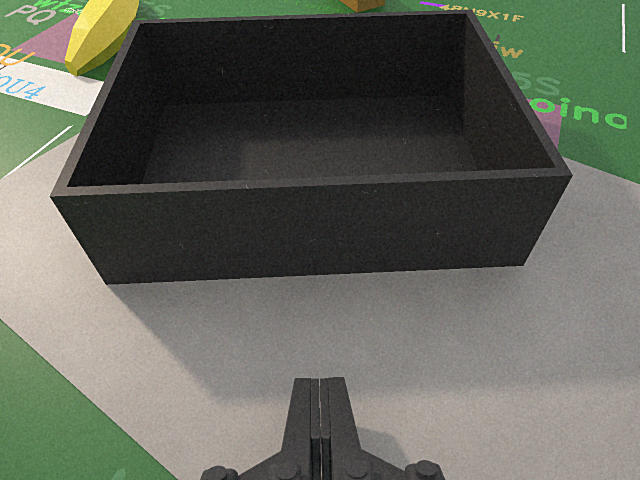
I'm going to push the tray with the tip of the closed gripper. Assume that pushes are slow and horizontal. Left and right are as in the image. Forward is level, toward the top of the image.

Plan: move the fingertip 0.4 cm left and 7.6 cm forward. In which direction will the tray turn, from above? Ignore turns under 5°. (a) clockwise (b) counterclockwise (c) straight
c
